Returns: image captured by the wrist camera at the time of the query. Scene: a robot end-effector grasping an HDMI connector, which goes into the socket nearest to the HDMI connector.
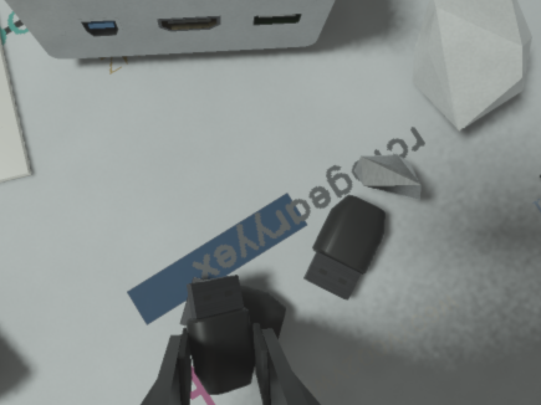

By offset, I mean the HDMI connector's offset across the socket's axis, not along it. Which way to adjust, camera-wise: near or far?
Near.
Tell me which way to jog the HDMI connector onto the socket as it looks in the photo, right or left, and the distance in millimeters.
Left, 2 millimeters
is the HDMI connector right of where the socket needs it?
yes
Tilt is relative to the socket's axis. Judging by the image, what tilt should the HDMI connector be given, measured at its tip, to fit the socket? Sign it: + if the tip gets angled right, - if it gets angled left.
6°
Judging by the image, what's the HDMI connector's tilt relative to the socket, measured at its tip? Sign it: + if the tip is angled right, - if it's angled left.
-6°
